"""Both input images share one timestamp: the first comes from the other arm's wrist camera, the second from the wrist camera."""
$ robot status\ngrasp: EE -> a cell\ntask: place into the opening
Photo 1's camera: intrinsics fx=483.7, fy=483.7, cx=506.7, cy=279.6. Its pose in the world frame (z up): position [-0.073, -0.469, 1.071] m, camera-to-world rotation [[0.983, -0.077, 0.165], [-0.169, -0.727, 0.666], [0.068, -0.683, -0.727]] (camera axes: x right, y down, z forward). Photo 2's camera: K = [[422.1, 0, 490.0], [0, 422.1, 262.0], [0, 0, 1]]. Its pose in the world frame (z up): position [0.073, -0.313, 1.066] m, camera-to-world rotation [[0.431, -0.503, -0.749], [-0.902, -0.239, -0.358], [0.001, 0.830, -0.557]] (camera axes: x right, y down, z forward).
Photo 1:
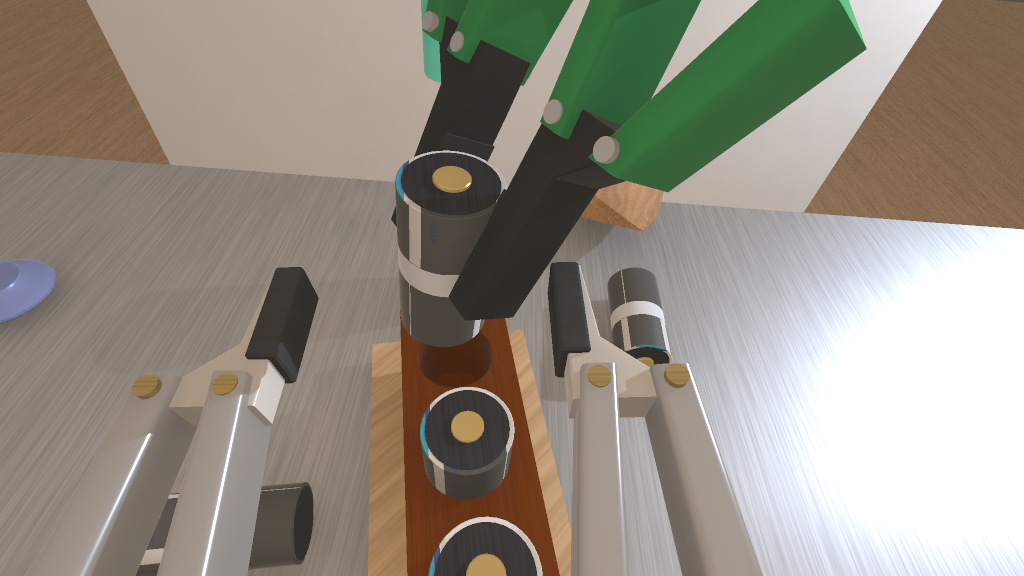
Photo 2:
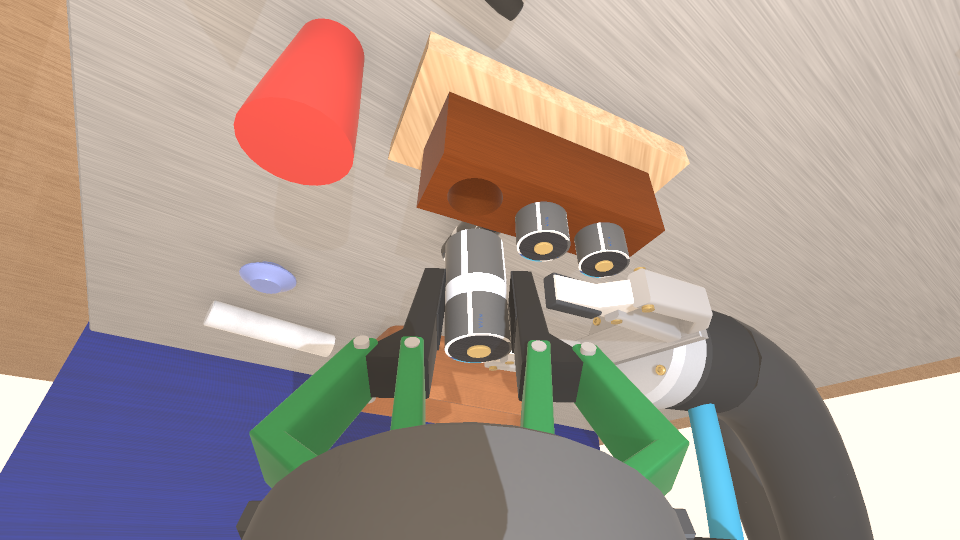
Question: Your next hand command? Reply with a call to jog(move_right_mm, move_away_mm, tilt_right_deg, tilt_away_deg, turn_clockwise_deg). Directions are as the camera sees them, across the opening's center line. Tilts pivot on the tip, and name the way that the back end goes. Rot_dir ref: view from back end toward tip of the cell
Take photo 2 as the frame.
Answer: jog(-0.2, -4.0, -3, 3, 0)
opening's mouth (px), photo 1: [455, 354]
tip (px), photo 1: [443, 312]
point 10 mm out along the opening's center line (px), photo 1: [455, 337]
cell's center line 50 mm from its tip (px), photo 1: [452, 181]
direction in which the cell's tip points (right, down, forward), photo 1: [-0.14, 0.66, 0.74]
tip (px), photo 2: [474, 246]
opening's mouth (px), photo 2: [475, 198]
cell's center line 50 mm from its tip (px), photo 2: [478, 349]
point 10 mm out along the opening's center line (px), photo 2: [474, 214]
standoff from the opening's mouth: 26 mm
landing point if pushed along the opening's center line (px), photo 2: [475, 203]
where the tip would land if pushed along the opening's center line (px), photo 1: [445, 359]
